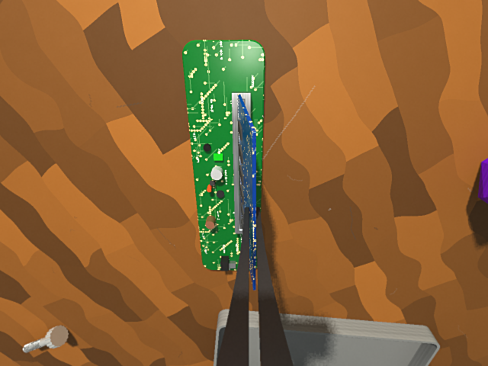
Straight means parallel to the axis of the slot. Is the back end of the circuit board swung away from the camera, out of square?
Yes

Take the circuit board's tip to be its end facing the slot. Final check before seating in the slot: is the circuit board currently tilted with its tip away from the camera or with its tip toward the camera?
It is tilted with its tip 5° toward the camera.

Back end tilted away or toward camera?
away

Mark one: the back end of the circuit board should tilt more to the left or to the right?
left

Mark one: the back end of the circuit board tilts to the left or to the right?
right

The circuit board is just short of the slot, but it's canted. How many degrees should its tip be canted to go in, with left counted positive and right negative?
-8°

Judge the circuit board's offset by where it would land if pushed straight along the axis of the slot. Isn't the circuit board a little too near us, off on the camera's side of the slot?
Yes

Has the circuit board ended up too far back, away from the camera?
No
